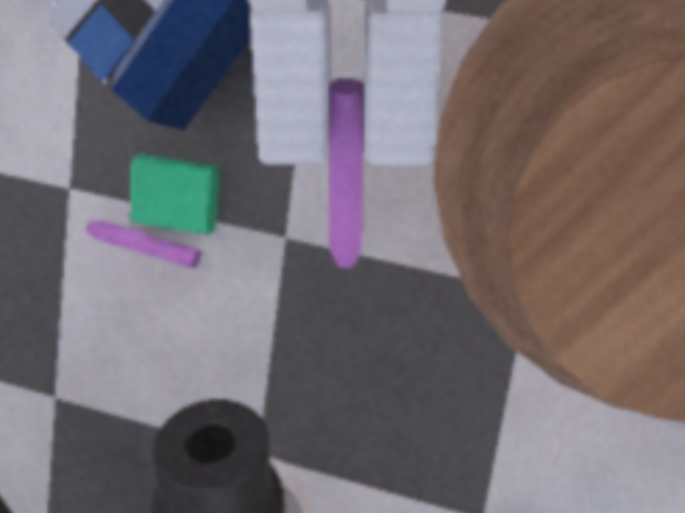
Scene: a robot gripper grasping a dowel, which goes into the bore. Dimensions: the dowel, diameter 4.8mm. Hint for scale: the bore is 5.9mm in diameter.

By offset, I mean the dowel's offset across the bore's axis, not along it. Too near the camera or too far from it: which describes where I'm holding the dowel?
Too far from it.
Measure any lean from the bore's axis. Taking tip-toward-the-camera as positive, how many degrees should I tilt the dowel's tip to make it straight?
-3 degrees
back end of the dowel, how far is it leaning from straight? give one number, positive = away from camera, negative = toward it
+3°
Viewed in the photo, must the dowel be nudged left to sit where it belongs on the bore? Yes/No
Yes
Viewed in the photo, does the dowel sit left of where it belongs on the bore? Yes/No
No
